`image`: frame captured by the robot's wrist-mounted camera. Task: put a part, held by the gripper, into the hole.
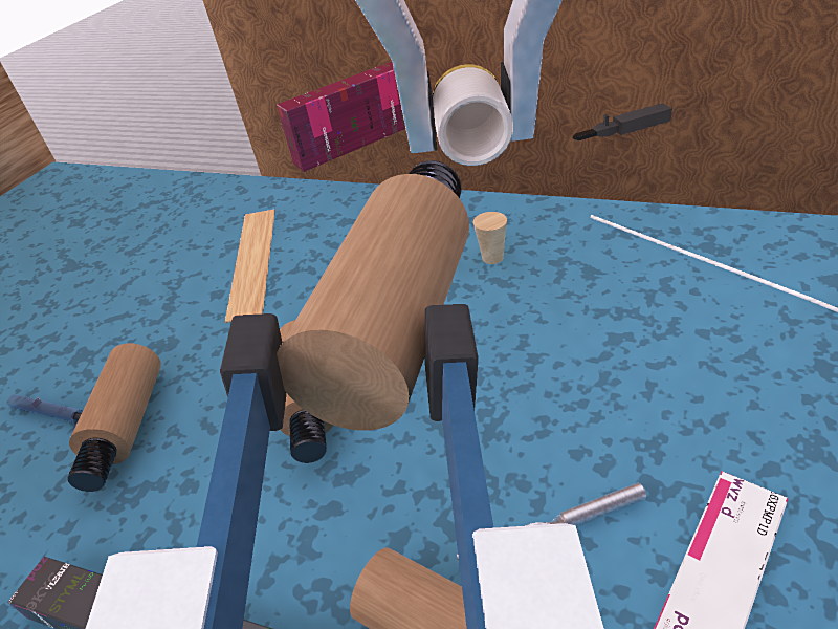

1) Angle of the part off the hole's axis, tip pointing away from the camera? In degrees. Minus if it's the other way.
5
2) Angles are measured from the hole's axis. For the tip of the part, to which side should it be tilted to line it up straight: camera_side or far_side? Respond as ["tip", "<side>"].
["tip", "camera_side"]
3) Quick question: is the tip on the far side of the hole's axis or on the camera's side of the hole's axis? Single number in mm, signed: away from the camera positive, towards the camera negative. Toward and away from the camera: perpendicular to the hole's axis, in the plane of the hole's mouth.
5.4
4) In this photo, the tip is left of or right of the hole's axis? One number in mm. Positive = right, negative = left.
-14.5
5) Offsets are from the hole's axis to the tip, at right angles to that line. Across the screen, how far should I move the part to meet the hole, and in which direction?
14.5 mm to the right
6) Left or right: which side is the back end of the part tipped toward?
Left
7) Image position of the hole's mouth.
(475, 132)
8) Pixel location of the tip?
(434, 185)
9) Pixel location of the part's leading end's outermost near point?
(429, 161)
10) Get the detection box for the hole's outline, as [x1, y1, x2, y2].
[446, 103, 504, 158]
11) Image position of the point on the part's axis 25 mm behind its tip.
(411, 234)
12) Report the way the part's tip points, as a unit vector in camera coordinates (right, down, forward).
[0.25, -0.62, 0.74]
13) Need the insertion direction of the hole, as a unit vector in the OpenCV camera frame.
[-0.07, -0.65, 0.75]
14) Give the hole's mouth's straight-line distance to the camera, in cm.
18.9 cm
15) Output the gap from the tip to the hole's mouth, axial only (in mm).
14.1
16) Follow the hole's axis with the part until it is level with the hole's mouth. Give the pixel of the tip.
(430, 160)
